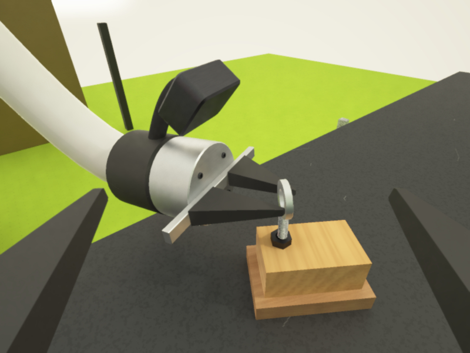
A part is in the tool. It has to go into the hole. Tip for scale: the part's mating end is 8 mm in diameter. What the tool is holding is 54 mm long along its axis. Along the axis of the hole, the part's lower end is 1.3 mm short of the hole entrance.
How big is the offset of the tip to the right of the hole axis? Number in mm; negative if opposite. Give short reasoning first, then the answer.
Tip at [282, 235], hole at [281, 235]
Gap along the axis ≈ 1.3 mm
Pushed straight in, it lands at [282, 236]
Its miss has a component of 1.3 px to the right
Scale that way ≈ 1.26 px/mm
Offset = 1.3 / 1.26 = 1.0 mm
Answer: 1.0
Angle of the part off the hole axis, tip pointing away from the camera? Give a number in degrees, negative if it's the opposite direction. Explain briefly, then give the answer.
If it were straight, the part would be seen about 44° from end-on
It's seen about 39° from end-on
Its upper end leans 44 - 39 = 5° nearer to the camera, so its tip points further from the camera
Answer: 5
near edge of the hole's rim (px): [280, 239]
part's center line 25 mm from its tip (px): [283, 214]
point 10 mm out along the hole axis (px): [282, 226]
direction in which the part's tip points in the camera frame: [0.07, 0.78, 0.62]
